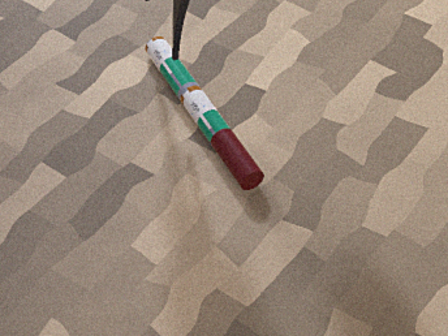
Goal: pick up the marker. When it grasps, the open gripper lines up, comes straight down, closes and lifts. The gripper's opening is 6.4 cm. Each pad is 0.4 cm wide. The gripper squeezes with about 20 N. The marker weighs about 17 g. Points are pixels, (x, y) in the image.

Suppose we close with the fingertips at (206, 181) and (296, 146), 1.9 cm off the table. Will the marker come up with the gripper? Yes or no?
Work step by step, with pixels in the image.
Way in: clear.
Between the pads: nothing. They close 0.3 cm short of it.
Answer: No
